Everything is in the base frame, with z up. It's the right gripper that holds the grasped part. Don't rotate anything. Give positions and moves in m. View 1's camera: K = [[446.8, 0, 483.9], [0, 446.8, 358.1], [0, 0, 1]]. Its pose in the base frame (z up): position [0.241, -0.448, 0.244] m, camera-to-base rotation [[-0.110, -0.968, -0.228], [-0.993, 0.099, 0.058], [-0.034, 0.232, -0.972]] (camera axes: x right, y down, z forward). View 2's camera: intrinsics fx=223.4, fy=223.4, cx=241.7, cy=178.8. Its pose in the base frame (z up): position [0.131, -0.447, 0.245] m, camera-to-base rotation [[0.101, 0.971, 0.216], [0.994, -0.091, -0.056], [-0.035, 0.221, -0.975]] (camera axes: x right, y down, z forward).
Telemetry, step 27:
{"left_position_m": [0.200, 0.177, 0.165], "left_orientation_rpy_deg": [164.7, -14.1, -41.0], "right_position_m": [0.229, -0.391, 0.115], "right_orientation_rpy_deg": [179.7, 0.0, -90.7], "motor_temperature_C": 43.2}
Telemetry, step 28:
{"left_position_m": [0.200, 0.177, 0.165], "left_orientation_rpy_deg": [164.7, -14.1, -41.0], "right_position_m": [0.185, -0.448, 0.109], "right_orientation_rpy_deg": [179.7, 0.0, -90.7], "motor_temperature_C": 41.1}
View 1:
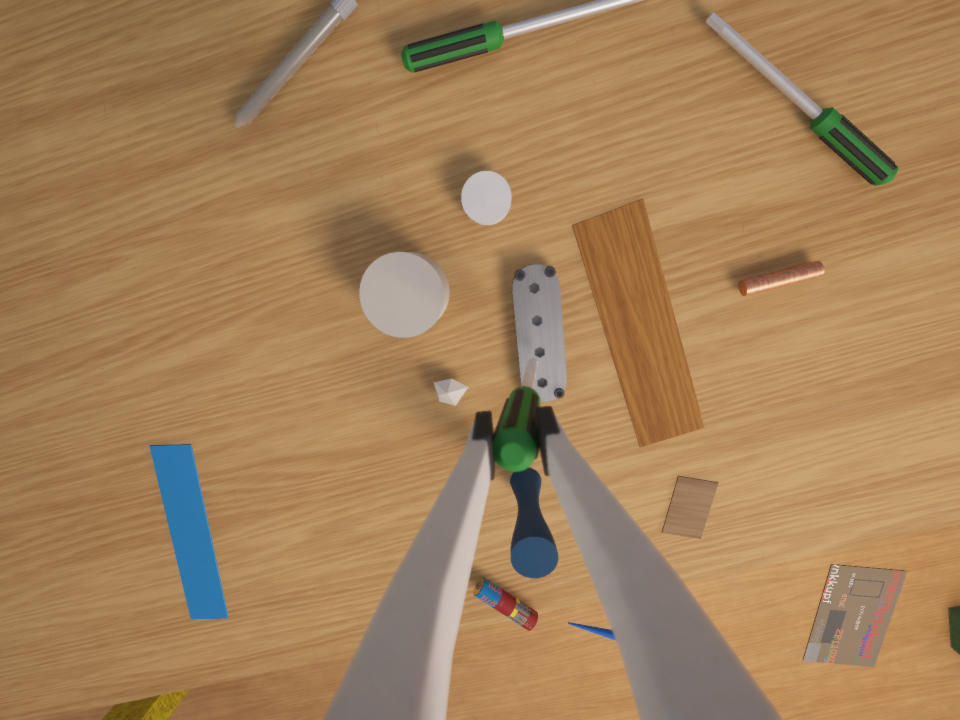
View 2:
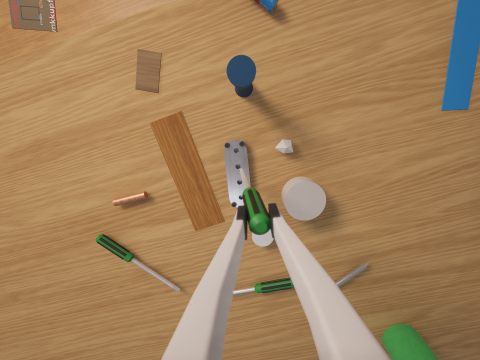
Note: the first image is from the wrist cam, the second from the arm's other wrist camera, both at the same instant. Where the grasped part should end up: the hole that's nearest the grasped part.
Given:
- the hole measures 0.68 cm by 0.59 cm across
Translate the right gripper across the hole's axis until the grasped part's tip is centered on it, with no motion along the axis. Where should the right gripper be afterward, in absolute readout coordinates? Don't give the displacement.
[0.185, -0.454, 0.109]

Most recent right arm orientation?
[179.7, 0.0, -90.7]
